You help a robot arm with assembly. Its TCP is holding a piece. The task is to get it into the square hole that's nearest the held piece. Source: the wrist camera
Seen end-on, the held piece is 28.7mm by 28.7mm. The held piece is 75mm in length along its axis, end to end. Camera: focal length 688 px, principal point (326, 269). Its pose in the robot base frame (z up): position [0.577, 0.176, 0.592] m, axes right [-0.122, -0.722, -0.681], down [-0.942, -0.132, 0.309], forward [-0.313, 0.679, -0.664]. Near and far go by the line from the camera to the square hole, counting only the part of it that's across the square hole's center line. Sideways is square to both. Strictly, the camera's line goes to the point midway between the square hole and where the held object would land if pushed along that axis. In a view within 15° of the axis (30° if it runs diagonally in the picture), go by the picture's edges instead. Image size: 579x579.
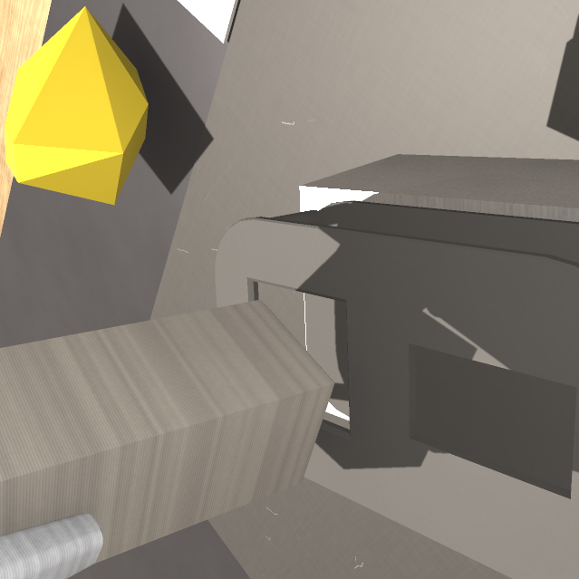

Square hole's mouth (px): (296, 355)
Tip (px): (285, 388)
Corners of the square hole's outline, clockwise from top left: (250, 281), (343, 303), (346, 435), (256, 398)
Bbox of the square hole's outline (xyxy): [250, 281, 346, 435]
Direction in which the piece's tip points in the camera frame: [0.79, -0.13, 0.60]
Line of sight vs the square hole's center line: 50°
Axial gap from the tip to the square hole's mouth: 6.2 mm
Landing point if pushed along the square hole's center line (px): (305, 380)

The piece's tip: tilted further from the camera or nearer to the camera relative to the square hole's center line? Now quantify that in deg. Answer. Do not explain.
7° nearer

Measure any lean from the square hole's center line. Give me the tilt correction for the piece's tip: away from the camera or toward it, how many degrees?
Away from the camera, 7°

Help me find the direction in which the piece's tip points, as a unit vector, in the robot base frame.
[-0.16, -0.15, -0.98]

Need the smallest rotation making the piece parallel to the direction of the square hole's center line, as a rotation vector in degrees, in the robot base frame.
[8, -2, -1]

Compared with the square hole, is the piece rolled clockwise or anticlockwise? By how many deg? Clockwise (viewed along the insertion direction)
24° clockwise

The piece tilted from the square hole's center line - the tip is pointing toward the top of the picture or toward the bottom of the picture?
Down

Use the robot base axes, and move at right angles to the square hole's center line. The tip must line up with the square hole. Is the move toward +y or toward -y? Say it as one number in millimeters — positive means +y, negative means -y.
2.7
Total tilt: 9°
